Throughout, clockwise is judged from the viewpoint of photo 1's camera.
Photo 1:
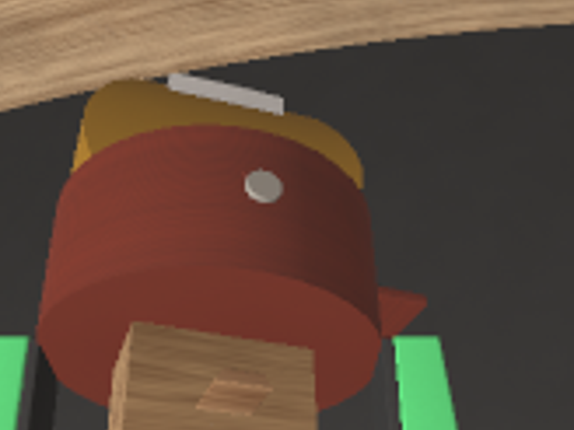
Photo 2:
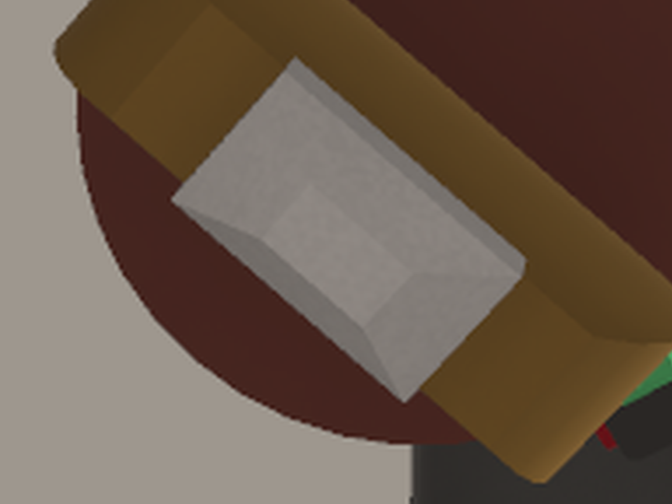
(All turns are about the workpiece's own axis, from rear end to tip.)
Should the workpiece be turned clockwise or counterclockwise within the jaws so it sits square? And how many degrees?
18° counterclockwise
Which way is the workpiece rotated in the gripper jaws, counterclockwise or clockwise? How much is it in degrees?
18° clockwise
